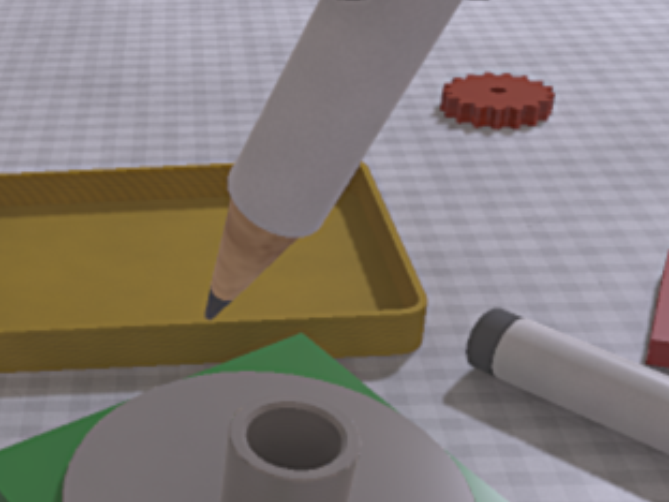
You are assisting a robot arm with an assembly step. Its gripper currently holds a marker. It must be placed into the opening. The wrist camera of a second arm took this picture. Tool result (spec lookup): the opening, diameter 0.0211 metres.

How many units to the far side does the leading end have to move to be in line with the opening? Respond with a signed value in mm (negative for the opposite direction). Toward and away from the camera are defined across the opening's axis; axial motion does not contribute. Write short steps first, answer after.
Leading end at (208, 316), opening at (294, 434)
Gap along the axis ≈ 30.8 mm
Pushed straight in, it lands at (197, 435)
Its miss has a component of 12.5 px to the near side
Scale that way ≈ 2.99 px/mm
Offset = 12.5 / 2.99 = 4.2 mm
Final answer: +4.2
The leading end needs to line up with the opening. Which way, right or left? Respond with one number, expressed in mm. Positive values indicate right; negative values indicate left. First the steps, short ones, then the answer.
Leading end at (208, 316), opening at (294, 434)
Gap along the axis ≈ 30.8 mm
Pushed straight in, it lands at (197, 435)
Its miss has a component of 96.3 px left
Scale that way ≈ 4.62 px/mm
Offset = 96.3 / 4.62 = 20.8 mm
Final answer: +20.8
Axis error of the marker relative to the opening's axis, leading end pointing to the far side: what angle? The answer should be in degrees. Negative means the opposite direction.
+11
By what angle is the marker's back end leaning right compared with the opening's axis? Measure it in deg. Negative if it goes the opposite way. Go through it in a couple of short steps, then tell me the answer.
Leading end at (208, 316)
50 mm back along its center line: (320, 120)
If it were straight, that would be at (232, 68)
The difference has a component of 94.8 px right
At about 6.04 px/mm, that's 94.8 / 6.04 = 15.7 mm
Its back end leans asin(15.7 / 50) = 18° that way, so its leading end points left
Final answer: +18
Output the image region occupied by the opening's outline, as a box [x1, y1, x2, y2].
[246, 404, 343, 467]
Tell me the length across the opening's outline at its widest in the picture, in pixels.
97
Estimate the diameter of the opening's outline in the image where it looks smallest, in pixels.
62
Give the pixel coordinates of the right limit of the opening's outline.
(343, 440)
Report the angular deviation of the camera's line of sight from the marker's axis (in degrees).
47
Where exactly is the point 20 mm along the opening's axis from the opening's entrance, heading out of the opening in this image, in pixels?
(307, 360)
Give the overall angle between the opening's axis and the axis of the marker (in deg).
21
